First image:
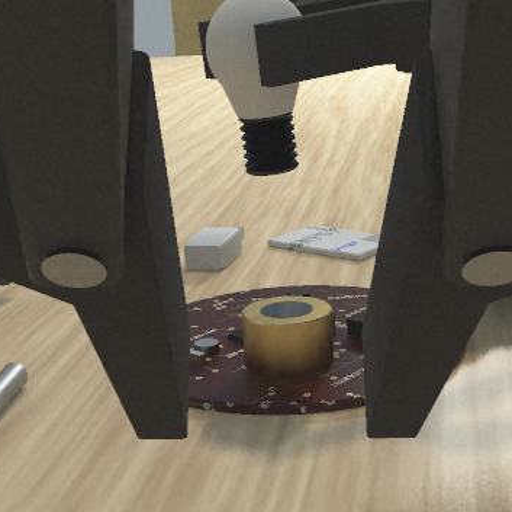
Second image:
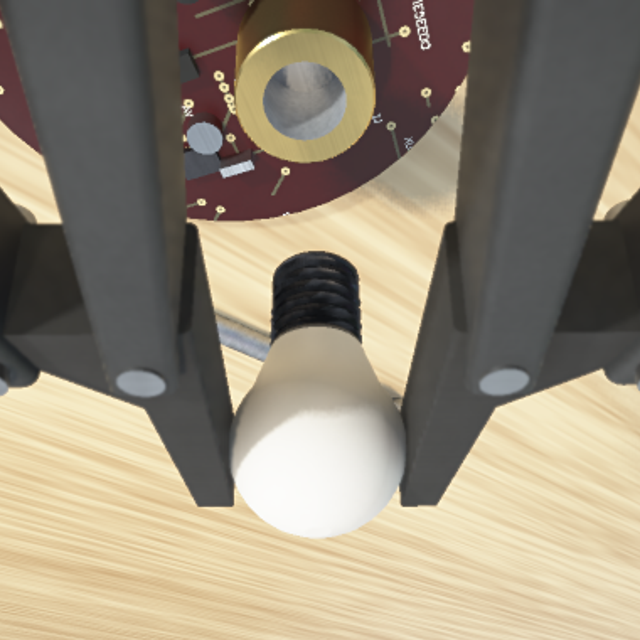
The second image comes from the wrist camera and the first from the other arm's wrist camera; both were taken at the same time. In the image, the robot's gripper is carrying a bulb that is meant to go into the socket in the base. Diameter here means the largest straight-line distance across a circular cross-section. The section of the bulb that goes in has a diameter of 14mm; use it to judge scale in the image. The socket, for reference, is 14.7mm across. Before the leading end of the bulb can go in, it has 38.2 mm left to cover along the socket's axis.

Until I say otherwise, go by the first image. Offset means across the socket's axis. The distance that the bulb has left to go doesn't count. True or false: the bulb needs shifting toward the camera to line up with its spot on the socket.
False

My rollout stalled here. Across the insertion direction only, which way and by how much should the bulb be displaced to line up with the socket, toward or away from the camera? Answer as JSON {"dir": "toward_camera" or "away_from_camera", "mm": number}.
{"dir": "away_from_camera", "mm": 2.9}

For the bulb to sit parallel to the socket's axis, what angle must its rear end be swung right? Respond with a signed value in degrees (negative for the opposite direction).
+4

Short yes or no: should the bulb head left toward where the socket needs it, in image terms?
No

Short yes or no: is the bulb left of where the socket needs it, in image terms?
Yes
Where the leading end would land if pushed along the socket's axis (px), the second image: (314,118)
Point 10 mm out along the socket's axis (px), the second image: (304,141)

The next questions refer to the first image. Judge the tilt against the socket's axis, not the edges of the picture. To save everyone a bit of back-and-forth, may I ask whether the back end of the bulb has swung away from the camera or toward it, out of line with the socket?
Toward

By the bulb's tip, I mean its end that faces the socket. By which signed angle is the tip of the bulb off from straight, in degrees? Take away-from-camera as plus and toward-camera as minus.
+2°
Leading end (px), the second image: (315,279)
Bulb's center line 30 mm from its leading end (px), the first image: (257,44)
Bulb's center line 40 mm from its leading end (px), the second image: (317,517)
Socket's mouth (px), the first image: (286,309)
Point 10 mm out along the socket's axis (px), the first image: (284,273)
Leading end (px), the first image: (272,169)
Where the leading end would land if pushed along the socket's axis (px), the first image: (280,313)
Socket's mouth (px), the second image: (304,103)
